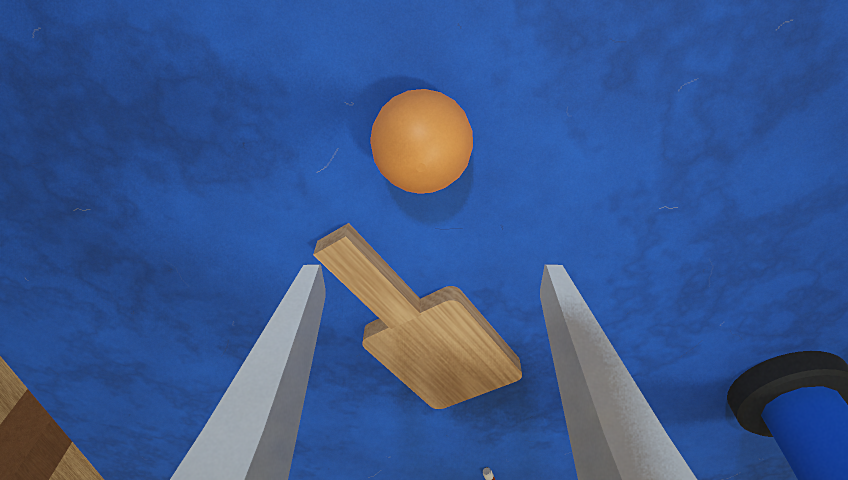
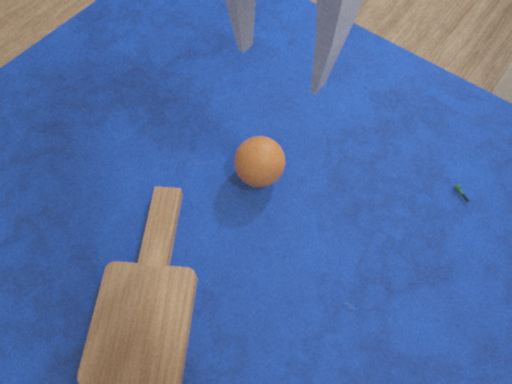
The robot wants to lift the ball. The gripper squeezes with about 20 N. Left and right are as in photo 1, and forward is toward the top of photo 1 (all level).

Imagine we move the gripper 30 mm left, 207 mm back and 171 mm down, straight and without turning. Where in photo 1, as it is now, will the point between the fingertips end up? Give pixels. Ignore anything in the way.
(393, 324)

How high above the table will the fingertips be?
-28 mm

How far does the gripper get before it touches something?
About 205 mm

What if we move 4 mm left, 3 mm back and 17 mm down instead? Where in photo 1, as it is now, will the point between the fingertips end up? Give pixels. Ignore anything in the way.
(420, 247)

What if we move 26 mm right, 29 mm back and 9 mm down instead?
(508, 325)

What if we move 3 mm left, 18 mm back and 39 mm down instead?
(424, 241)

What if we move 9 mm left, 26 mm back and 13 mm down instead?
(405, 310)
